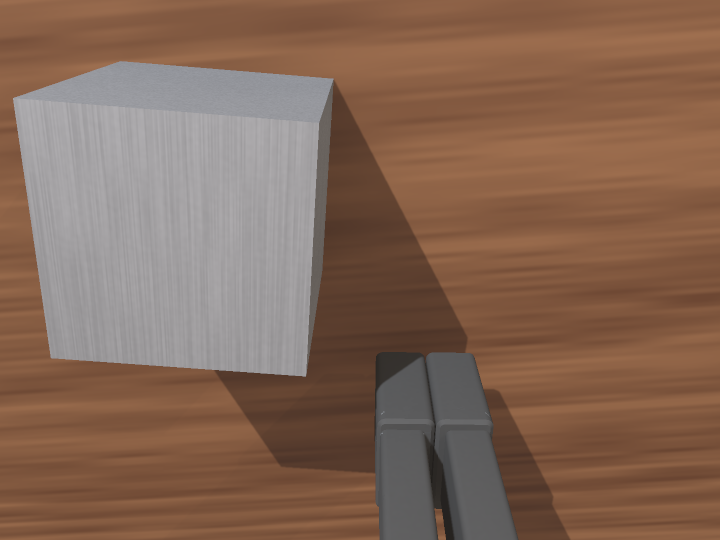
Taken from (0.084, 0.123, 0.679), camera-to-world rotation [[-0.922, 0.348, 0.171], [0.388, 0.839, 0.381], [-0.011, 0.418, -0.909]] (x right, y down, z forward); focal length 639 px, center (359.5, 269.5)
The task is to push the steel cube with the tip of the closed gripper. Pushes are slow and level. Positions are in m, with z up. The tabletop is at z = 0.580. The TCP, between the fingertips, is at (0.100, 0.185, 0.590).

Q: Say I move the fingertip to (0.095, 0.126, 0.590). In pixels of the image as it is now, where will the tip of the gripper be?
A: (304, 34)

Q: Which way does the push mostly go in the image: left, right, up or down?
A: up

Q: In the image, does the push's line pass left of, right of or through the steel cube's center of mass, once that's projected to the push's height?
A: Right of it

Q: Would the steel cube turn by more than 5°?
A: Yes.
